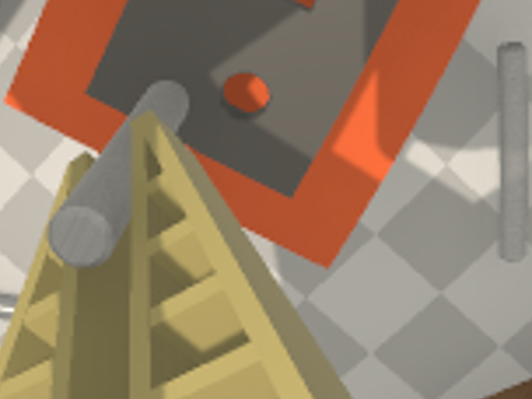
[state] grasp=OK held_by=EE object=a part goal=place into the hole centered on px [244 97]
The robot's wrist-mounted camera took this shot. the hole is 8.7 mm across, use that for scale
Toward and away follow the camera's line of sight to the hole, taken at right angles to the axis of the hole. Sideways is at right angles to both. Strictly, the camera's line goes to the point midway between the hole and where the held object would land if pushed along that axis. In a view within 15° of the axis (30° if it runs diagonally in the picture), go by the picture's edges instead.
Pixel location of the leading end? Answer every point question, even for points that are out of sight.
(167, 100)
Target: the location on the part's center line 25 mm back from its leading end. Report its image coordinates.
(139, 145)
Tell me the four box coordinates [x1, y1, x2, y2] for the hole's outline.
[220, 73, 268, 120]
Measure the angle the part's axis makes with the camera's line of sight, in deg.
19
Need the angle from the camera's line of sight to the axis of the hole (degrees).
16
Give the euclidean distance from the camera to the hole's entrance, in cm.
15.2 cm
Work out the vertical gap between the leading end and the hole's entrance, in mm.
1.3
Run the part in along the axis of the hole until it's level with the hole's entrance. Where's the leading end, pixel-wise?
(168, 98)
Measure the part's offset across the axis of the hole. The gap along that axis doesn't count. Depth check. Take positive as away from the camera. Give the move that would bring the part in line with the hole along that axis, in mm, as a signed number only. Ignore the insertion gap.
-6.5
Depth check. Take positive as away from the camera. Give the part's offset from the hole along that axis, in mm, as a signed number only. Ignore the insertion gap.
+6.5
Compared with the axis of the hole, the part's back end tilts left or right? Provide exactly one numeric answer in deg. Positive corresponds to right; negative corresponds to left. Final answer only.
0
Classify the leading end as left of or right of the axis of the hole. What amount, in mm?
12.1 mm left
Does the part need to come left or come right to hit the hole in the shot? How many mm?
Right, 12.1 mm
